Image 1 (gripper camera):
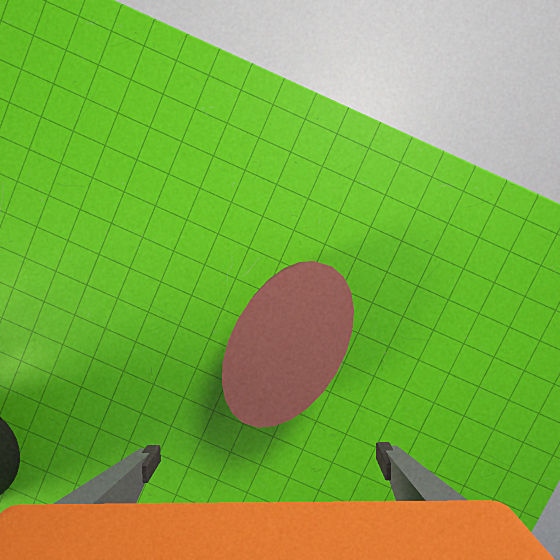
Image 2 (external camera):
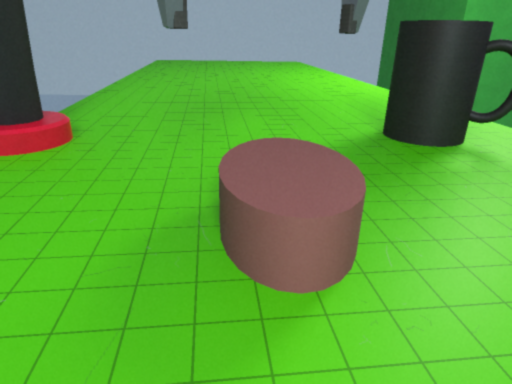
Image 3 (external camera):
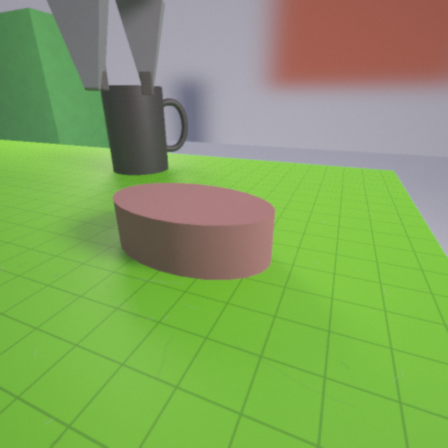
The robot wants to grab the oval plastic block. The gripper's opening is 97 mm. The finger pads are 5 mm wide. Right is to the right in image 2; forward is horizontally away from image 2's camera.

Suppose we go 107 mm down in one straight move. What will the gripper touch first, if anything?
The table
